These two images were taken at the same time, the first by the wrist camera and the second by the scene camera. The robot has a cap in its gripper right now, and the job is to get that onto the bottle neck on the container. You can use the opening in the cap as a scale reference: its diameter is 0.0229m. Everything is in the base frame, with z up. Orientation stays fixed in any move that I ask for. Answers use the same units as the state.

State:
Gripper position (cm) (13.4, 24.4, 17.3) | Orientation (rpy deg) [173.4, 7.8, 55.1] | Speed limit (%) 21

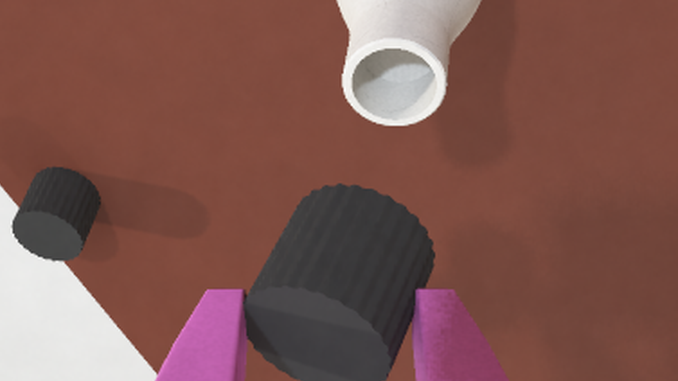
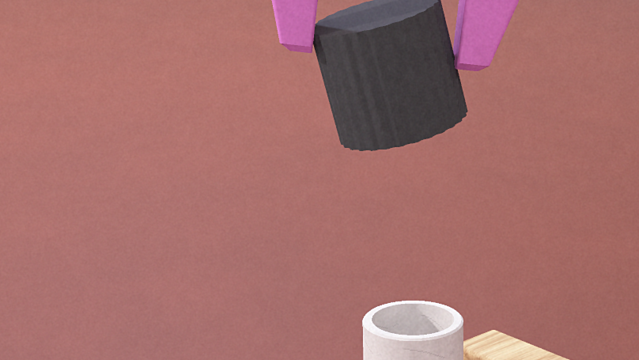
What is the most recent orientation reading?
[173.4, 7.8, 55.1]
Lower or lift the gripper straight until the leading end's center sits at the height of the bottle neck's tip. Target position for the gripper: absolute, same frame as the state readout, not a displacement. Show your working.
Now at (13.4, 24.4, 17.3)
Move by (0.0, 0.0, -4.3)
x: 13.4 + 0.0 = 13.4
y: 24.4 + 0.0 = 24.4
z: 17.3 - 4.3 = 13.0
Answer: (13.4, 24.4, 13.0)
